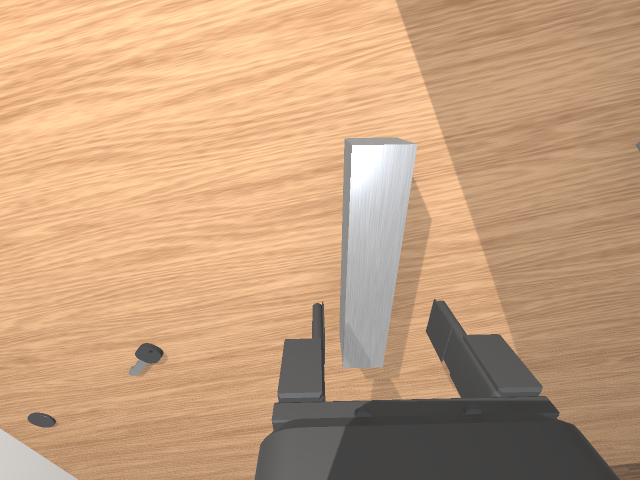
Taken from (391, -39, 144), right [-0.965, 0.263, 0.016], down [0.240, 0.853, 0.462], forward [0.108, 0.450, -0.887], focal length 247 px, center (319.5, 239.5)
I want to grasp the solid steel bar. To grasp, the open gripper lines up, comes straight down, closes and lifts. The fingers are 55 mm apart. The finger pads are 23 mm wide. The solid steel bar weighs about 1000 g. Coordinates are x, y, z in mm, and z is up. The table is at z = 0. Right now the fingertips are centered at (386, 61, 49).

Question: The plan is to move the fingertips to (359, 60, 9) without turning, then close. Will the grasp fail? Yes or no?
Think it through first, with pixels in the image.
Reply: Open fingertips: (361, 263) and (446, 261)
Their height above the table: 9 mm
Way in: a finger hits the solid steel bar at (365, 299).
Answer: Yes

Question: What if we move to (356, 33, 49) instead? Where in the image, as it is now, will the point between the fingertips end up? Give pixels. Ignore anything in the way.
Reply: (432, 259)
